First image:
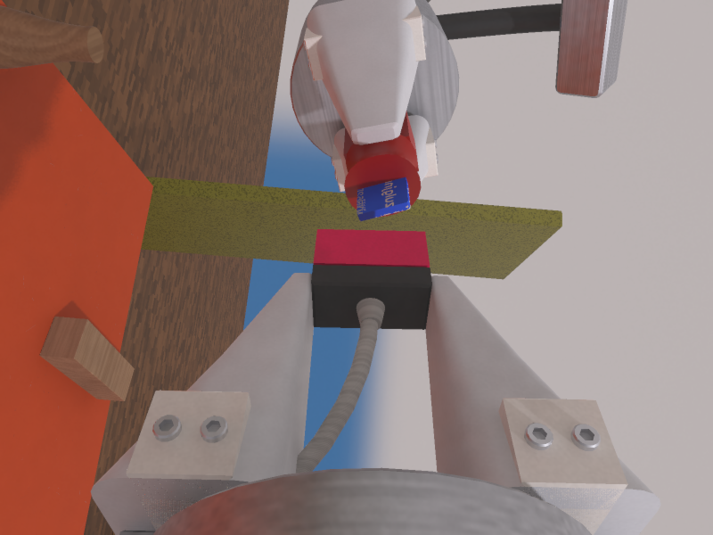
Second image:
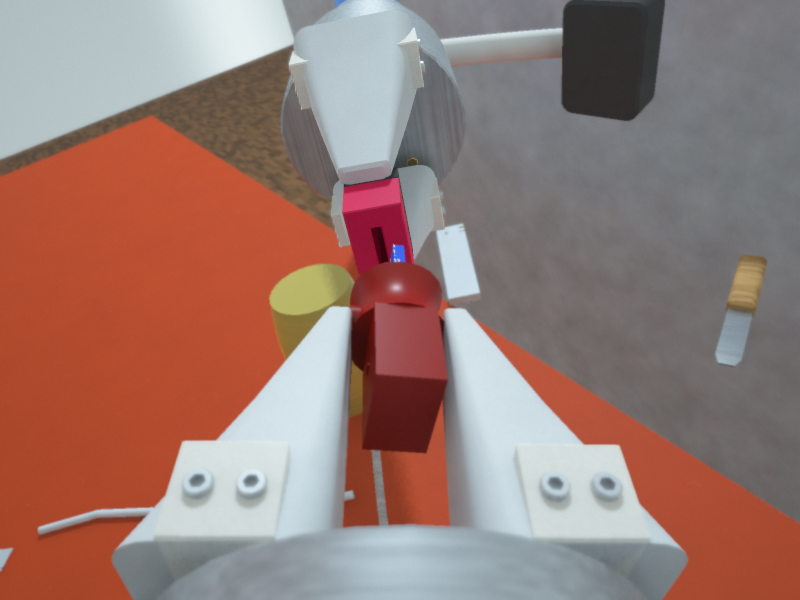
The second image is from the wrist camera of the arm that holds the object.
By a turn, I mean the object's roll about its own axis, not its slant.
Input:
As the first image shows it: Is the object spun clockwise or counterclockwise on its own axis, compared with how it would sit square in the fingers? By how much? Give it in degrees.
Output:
counterclockwise, 7°
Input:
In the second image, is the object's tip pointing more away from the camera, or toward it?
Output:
away
